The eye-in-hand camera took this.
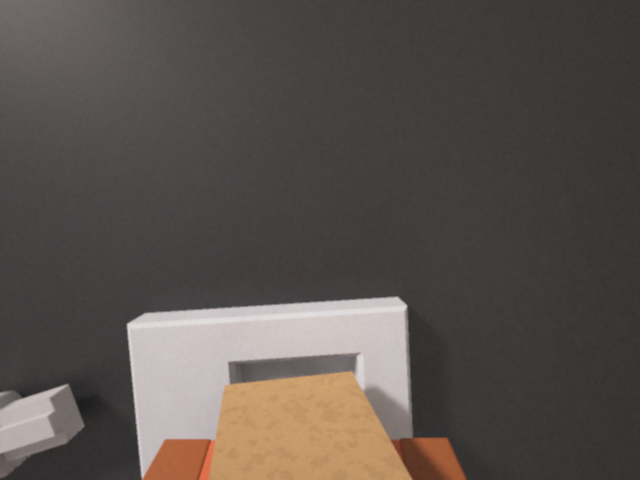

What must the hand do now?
Swing the grasped workpiece's rear end 9° to the left and 2° toward the viewer, pivoting on its leading end. Move the grasped workpiece 1.7 mm to the right. Then slide it straight in.

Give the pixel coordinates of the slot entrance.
[300, 421]

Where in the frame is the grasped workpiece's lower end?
[291, 436]

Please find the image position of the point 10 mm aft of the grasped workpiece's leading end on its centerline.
[296, 470]

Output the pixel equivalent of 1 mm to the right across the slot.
4.2

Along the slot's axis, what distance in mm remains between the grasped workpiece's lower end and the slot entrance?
5.7 mm

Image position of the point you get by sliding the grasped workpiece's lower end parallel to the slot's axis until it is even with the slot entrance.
[293, 421]
